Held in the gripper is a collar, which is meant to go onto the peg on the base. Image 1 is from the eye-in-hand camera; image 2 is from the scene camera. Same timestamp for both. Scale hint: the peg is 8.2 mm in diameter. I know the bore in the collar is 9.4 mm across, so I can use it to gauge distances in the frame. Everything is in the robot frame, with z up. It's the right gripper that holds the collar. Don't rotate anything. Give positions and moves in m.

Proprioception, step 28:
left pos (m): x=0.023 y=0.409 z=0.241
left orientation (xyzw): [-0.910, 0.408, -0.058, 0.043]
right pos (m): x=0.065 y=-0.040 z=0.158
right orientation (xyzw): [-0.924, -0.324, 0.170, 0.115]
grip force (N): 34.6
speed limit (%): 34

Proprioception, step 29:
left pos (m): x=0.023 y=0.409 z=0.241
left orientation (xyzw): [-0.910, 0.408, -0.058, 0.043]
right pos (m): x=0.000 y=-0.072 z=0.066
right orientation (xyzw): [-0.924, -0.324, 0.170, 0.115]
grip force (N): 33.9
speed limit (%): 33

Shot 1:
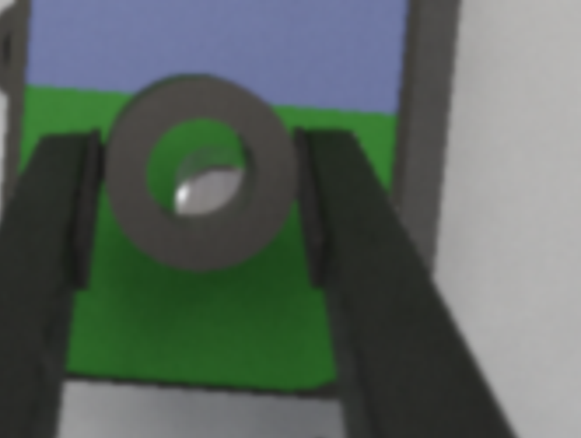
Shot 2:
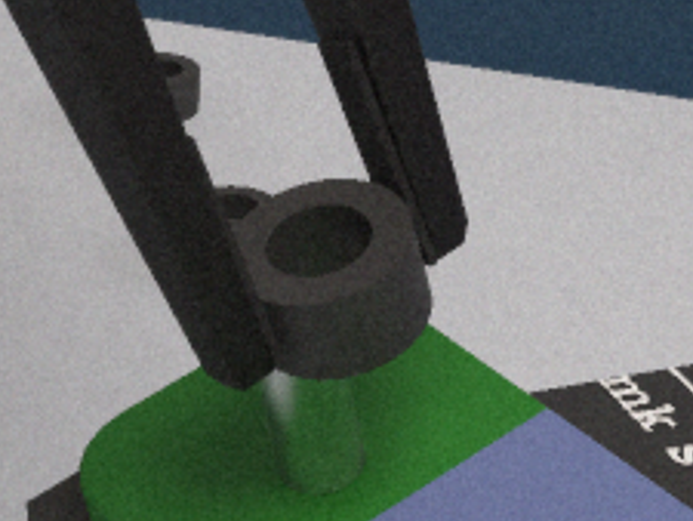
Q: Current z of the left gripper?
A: 0.241 m
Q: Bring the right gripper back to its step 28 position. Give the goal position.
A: x=0.065 y=-0.040 z=0.158
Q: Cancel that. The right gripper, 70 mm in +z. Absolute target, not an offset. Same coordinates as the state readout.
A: x=0.000 y=-0.072 z=0.136
